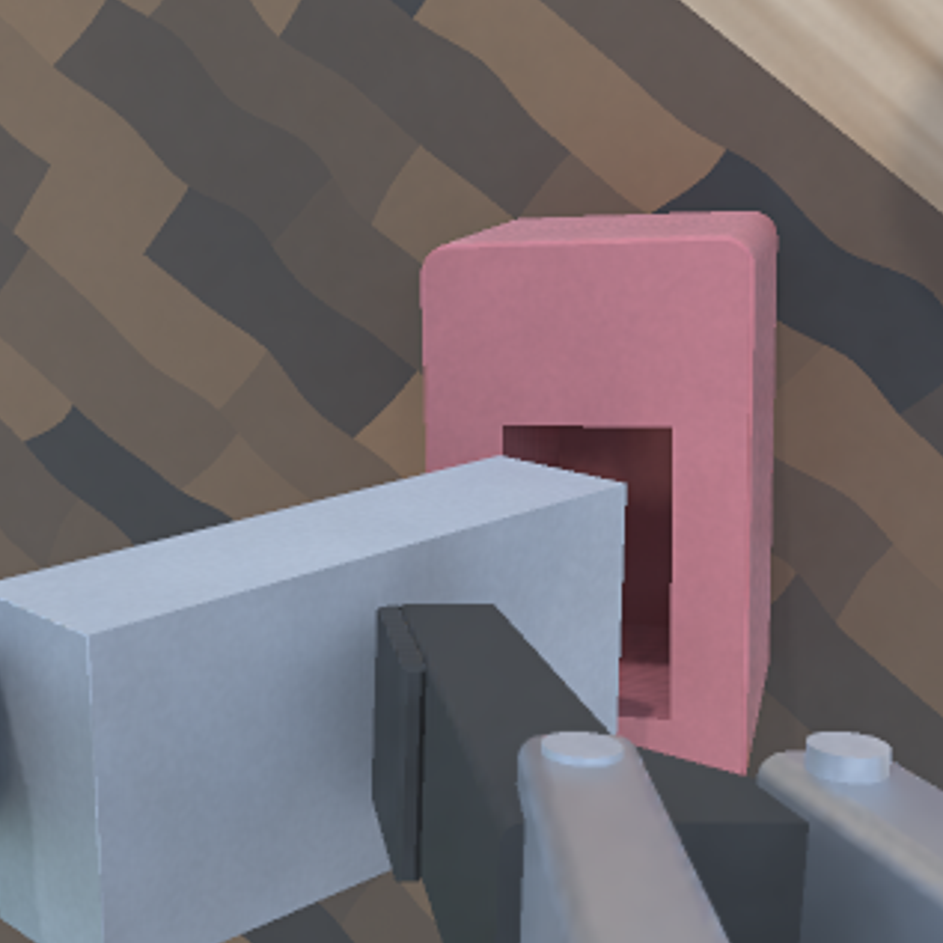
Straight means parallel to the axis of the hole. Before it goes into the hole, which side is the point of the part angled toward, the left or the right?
It's angled toward the right.

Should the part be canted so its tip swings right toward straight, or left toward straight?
Left

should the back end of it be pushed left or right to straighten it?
right

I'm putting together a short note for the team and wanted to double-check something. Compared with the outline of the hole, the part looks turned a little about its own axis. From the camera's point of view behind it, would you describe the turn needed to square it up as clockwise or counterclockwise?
Counterclockwise

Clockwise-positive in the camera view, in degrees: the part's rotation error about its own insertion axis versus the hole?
3°

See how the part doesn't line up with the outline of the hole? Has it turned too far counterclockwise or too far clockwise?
clockwise

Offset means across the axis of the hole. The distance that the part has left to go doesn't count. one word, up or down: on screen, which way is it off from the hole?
down

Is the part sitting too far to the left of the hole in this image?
Yes

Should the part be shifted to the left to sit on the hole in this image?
No

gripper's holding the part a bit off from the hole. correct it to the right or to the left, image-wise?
to the right
